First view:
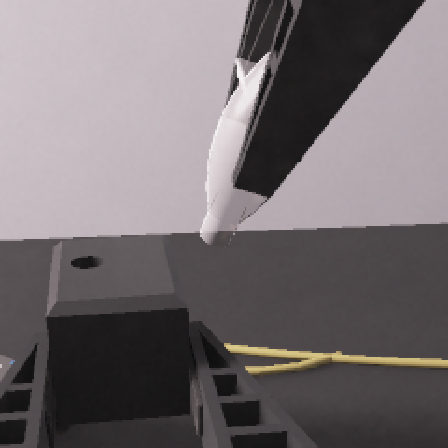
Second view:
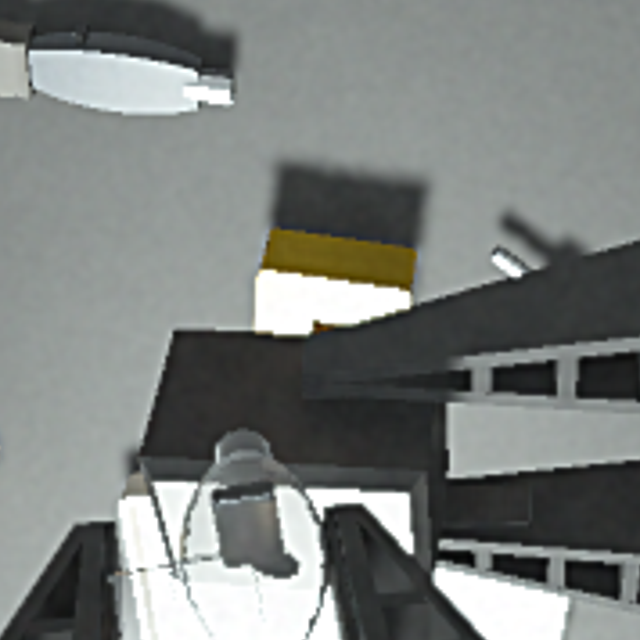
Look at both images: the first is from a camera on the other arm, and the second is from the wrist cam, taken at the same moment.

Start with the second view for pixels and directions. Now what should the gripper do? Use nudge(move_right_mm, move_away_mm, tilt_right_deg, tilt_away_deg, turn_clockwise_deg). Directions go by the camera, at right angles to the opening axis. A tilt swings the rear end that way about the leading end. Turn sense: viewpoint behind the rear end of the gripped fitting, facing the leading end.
nudge(7.1, 25.7, -10, 23, 0)
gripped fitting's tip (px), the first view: (214, 237)
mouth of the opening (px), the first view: (87, 262)
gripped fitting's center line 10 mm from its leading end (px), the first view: (232, 197)
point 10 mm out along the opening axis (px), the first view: (83, 215)
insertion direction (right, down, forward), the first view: [0.04, 0.87, 0.49]
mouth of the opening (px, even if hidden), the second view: (274, 563)
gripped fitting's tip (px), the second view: (242, 453)
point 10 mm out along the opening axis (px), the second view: (262, 623)
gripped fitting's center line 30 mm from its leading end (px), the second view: (257, 589)
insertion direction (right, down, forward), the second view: [0.17, -0.80, 0.58]
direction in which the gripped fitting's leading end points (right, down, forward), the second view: [-0.07, -0.54, 0.84]
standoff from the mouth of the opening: 0.0033 m
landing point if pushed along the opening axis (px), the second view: (247, 432)
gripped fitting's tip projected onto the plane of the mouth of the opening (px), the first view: (214, 253)

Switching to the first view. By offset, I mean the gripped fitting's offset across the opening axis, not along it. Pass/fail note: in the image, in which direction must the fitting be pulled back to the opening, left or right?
Left
